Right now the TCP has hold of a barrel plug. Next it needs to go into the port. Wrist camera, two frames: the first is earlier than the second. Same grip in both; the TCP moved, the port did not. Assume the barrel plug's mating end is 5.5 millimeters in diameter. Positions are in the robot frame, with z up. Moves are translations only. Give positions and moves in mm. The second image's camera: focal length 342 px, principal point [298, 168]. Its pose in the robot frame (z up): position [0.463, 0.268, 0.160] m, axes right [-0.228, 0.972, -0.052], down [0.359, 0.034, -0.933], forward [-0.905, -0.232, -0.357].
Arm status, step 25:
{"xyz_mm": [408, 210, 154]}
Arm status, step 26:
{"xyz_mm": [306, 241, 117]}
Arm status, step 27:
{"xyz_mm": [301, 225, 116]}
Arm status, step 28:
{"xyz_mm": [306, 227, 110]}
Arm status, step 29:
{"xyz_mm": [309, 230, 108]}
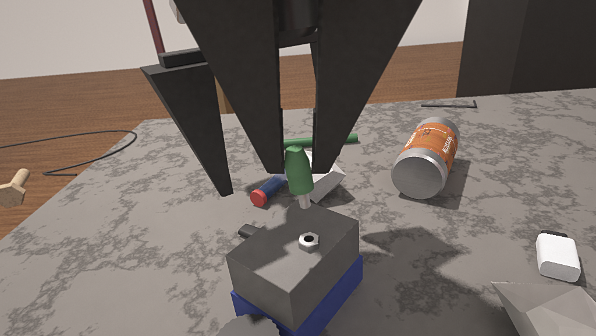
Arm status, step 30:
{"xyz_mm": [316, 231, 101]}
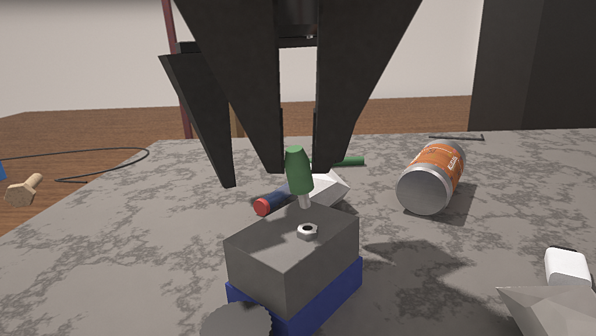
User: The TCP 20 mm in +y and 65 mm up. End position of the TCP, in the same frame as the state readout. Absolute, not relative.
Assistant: [316, 251, 166]
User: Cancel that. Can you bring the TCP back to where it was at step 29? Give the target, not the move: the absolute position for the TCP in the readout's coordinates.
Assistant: [309, 230, 108]
